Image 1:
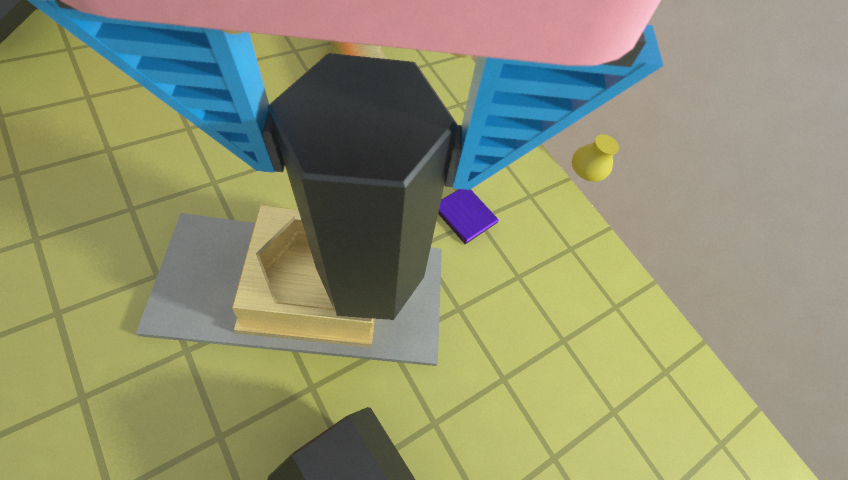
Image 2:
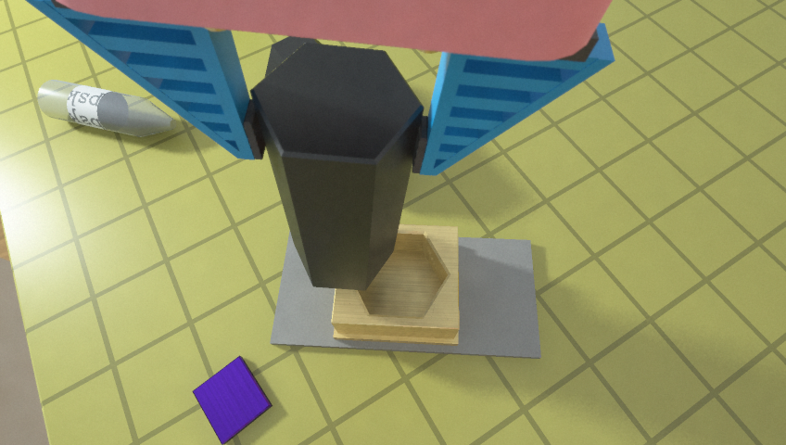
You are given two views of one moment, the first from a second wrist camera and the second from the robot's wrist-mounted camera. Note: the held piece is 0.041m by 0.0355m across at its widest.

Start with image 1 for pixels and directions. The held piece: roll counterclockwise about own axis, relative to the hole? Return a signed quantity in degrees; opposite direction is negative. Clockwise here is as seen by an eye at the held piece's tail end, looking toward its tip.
0
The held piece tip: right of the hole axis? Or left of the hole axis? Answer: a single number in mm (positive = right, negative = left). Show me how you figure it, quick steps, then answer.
Tip at [370, 273], hole at [313, 260]
Gap along the axis ≈ 8.2 mm
Pushed straight in, it lands at [368, 282]
Its miss has a component of 56.4 px right
Scale that way ≈ 2.56 px/mm
Offset = 56.4 / 2.56 = 22.0 mm
Answer: 22.0
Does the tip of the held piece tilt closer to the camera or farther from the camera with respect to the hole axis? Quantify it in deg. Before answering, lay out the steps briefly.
Tip at [370, 273]
50 mm back along its center line: [367, 204]
If it were straight, that would be at [386, 201]
The difference has a component of 4.4 px closer to the camera
At about 2.91 px/mm, that's 4.4 / 2.91 = 1.5 mm
Its tail end leans asin(1.5 / 50) = 2° that way, so its tip points farther from the camera
Answer: Farther, 2°
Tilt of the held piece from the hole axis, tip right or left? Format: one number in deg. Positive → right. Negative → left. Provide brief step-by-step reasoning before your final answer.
Tip at [370, 273]
50 mm back along its center line: [367, 204]
If it were straight, that would be at [386, 201]
The difference has a component of 18.7 px left
At about 3.51 px/mm, that's 18.7 / 3.51 = 5.3 mm
Its tail end leans asin(5.3 / 50) = 6° that way, so its tip points right
Answer: 6
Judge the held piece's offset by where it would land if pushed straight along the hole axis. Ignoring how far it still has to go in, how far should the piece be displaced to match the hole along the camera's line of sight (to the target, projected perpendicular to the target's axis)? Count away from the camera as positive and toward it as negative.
+7.6 mm
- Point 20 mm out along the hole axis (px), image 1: [313, 236]
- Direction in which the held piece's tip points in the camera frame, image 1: [-0.08, 0.46, 0.88]
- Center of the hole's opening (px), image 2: [397, 271]
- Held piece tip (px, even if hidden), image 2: [344, 248]
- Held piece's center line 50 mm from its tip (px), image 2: [341, 182]
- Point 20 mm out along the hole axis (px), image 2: [396, 254]
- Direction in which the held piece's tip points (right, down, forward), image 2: [-0.08, 0.46, 0.88]
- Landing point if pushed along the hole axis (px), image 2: [346, 255]
